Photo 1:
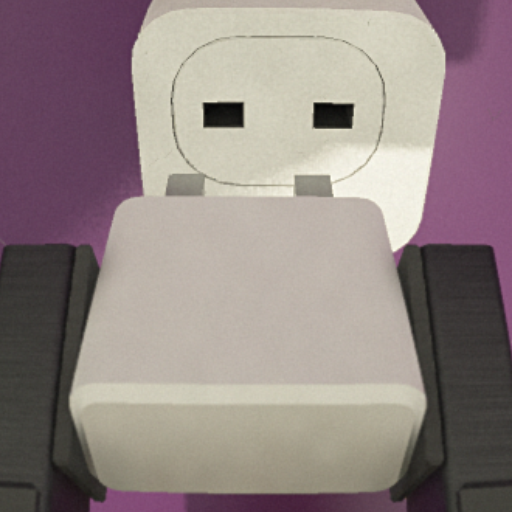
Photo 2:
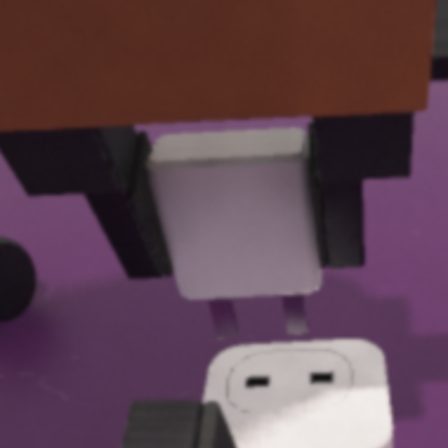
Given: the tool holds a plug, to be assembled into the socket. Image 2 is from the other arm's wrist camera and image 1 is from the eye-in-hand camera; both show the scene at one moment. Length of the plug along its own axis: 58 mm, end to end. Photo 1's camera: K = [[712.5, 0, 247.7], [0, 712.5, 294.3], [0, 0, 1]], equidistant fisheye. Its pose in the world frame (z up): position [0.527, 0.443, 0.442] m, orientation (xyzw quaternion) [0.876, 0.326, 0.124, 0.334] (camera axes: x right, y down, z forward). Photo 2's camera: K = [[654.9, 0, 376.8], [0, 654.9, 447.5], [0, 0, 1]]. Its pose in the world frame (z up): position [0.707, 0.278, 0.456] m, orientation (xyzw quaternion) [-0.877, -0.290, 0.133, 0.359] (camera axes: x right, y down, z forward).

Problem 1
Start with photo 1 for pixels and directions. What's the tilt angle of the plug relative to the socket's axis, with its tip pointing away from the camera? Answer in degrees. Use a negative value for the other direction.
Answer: 0
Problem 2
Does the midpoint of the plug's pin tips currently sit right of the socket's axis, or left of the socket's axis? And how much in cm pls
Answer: 0.60 cm left
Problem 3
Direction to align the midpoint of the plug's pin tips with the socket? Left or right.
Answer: right
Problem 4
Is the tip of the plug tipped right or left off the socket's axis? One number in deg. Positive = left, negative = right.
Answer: 0
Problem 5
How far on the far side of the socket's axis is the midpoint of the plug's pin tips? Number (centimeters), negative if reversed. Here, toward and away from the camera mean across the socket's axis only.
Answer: 0.20
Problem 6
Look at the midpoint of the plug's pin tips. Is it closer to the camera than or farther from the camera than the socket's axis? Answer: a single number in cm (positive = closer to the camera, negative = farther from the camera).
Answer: -0.20
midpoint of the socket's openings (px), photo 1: [278, 115]
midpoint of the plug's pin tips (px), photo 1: [249, 181]
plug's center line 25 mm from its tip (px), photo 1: [248, 272]
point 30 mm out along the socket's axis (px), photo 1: [284, 198]
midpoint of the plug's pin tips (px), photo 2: [263, 332]
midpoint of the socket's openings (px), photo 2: [289, 379]
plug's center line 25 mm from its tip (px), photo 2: [249, 260]
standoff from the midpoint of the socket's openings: 2.14 cm
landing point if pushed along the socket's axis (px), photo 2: [272, 385]
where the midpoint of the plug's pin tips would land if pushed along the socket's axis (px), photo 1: [249, 125]
